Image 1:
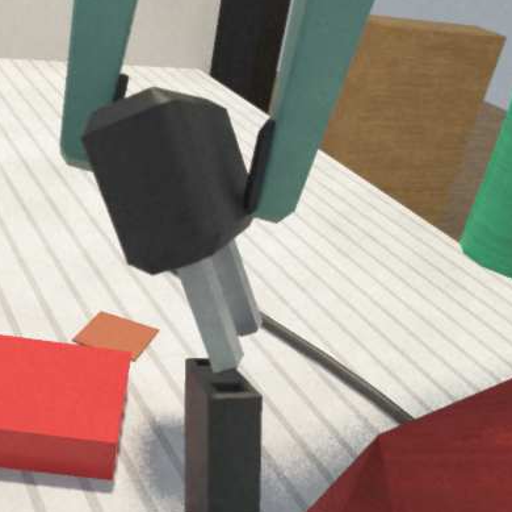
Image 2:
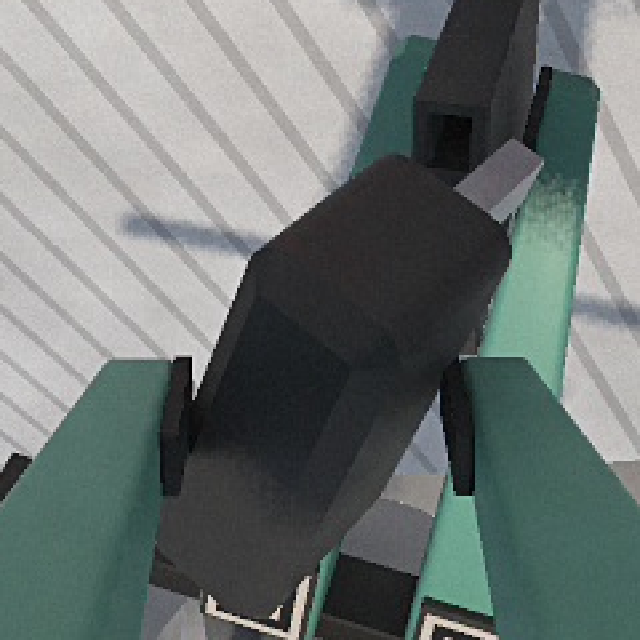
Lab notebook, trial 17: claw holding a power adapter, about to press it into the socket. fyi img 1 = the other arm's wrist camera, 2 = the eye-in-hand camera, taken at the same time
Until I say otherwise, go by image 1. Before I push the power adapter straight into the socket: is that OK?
No. Swing the power adapter's back end 19.8° to the right and 3.8° further from the camera, pivoting on its leading end. Roll it 21.3° anticlockwise, as seen from its back end. Shift the power adapter 3.9 mm to the left and 2.6 mm nearer to the camera. Then slide it straight in.

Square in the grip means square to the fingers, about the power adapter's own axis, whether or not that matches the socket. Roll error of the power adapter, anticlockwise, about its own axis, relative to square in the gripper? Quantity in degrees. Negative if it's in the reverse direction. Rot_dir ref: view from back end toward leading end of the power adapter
-21.2
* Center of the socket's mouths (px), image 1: (218, 373)
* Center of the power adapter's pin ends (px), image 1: (241, 347)
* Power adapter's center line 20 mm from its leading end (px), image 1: (203, 236)
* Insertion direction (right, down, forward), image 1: [-0.01, 0.98, 0.19]
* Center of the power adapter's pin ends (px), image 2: (479, 242)
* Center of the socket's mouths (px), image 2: (446, 232)
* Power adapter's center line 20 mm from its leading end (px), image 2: (380, 336)
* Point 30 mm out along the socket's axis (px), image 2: (392, 401)
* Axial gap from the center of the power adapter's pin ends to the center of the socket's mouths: 4.2 mm
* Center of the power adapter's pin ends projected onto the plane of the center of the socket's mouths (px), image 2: (485, 222)
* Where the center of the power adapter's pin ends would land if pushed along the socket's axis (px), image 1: (241, 371)

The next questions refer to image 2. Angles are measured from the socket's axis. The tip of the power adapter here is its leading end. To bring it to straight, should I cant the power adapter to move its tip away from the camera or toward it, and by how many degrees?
Tip away from the camera, 4.4°
